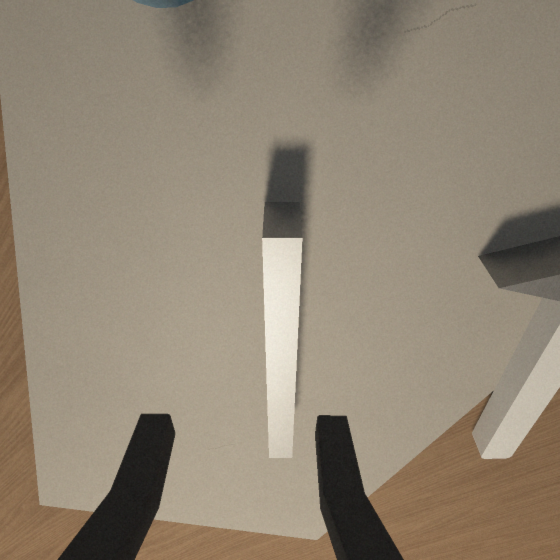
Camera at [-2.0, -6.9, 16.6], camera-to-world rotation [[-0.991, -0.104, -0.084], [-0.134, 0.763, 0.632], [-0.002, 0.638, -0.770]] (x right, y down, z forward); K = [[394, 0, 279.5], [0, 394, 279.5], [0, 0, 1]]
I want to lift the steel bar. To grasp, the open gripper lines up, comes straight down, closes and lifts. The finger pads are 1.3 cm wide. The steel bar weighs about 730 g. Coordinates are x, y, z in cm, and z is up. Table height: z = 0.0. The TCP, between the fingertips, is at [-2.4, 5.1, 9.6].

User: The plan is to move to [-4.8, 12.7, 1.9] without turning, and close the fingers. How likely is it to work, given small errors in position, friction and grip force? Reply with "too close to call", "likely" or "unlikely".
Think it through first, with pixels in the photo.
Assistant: Open fingertips: [244, 377] and [321, 378]
Their height above the table: 1.9 cm
Way in: clear.
The fingers overlap it by 1.1 cm from their tips.
Width at the pads: 1.6 cm
Once gripped, the pads press on it head-on.
Weight: about 730 g
Center of mass: [281, 356], 1.5 cm horizontally from the middle of where it's gripped
The pads can hold that.
Answer: likely

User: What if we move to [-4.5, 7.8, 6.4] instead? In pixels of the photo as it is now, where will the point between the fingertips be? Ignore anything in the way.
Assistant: [293, 392]

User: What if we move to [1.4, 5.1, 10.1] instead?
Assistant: [122, 429]
